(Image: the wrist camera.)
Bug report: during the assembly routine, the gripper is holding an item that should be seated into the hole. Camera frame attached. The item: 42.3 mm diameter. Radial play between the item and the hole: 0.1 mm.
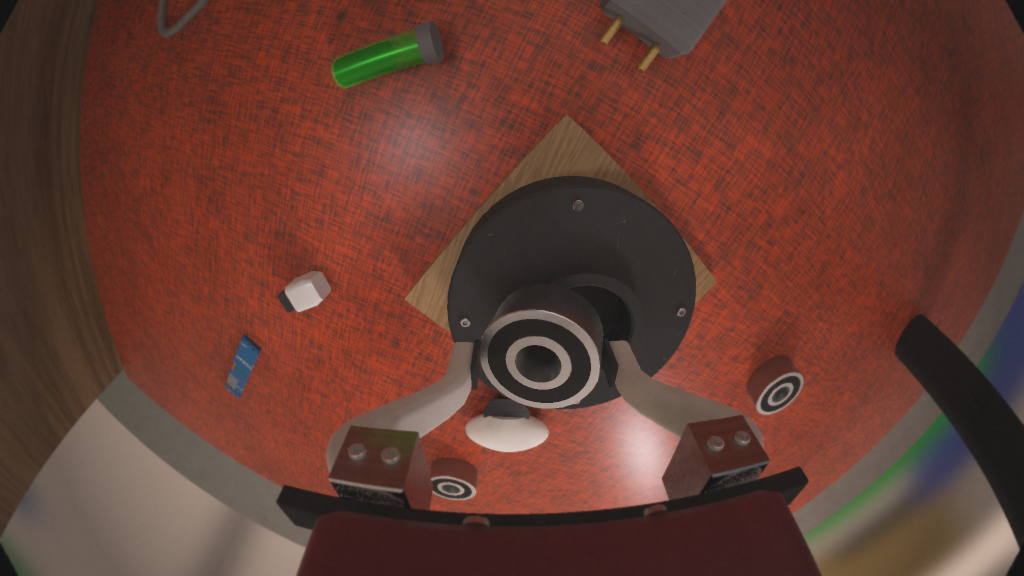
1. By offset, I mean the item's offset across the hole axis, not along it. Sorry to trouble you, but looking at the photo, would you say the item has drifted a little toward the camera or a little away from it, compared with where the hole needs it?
toward
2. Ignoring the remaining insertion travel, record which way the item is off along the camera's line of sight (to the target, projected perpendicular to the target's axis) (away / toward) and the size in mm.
Toward, 9.2 mm
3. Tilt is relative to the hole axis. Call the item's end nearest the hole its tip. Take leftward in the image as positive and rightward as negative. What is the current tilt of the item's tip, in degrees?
-14.5°
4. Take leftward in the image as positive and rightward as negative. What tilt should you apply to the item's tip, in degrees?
14.5°
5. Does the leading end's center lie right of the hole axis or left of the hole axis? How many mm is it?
13.7 mm left
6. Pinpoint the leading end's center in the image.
(547, 333)
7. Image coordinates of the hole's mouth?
(583, 333)
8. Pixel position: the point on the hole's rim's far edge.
(590, 371)
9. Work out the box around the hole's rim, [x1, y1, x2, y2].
[532, 286, 632, 372]
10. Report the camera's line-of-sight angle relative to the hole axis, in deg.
34.5
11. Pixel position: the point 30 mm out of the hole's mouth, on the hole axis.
(597, 379)
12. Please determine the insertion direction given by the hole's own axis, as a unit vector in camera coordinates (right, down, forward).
[0.00, -0.43, 0.90]
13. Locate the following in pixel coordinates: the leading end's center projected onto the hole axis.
(586, 344)
